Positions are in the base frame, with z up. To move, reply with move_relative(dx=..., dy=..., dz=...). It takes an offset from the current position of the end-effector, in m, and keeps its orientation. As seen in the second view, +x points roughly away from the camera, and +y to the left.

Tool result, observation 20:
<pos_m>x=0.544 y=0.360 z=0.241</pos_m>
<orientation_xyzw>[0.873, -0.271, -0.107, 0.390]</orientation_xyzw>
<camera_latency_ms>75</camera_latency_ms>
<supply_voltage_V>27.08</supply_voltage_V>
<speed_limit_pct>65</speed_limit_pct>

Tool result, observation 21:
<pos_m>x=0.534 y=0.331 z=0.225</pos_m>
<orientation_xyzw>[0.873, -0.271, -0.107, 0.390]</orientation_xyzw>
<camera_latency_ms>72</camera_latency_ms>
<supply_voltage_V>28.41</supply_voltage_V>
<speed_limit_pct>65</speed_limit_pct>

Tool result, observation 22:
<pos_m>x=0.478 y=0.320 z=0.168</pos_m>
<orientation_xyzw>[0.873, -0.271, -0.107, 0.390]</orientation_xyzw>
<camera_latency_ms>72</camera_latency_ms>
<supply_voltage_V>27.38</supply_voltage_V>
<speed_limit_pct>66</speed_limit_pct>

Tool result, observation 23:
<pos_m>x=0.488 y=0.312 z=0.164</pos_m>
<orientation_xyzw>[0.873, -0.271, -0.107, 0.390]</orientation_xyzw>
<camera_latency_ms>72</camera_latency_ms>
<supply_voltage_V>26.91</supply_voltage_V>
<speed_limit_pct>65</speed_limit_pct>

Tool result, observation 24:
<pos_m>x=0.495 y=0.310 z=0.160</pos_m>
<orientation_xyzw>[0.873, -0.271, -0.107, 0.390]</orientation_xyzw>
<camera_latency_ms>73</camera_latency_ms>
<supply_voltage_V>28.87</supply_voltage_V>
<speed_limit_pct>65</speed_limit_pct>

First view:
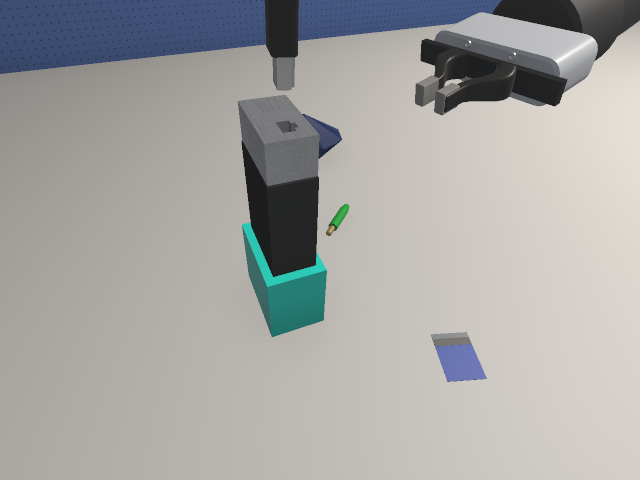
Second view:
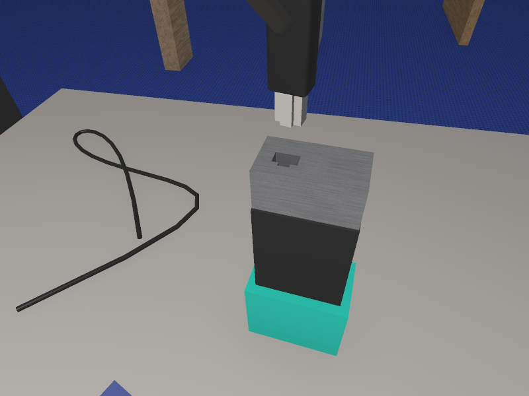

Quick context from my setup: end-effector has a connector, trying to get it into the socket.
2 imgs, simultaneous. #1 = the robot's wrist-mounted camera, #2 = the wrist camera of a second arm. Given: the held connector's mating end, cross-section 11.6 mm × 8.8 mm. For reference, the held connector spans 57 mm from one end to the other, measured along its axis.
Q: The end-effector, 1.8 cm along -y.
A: move_relative(dx=0.000, dy=-0.018, dz=0.000)
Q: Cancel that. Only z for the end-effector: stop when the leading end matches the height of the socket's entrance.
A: move_relative(dx=0.000, dy=0.000, dz=-0.020)
